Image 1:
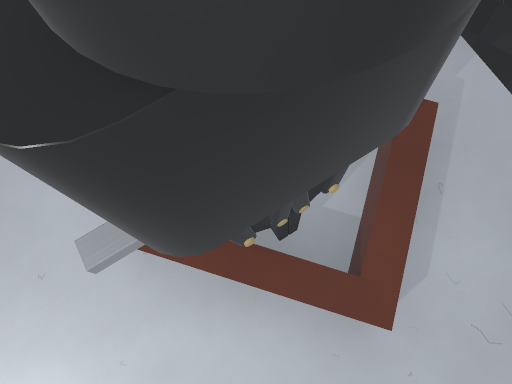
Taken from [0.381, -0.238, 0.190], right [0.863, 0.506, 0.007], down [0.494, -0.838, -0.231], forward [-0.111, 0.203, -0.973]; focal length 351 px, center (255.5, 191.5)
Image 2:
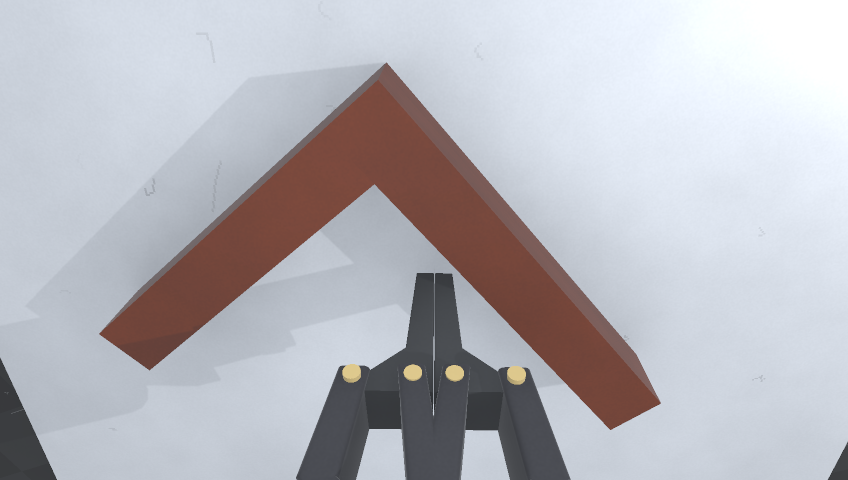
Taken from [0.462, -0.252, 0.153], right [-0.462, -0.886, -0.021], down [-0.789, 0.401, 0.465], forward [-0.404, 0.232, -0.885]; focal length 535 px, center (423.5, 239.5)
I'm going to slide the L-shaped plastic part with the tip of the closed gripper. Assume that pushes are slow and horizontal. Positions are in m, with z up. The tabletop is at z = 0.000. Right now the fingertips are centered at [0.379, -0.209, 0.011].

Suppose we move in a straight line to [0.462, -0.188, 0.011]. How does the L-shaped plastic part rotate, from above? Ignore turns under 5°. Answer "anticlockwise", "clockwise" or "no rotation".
no rotation

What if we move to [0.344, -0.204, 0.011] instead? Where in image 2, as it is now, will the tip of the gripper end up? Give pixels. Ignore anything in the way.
[467, 374]
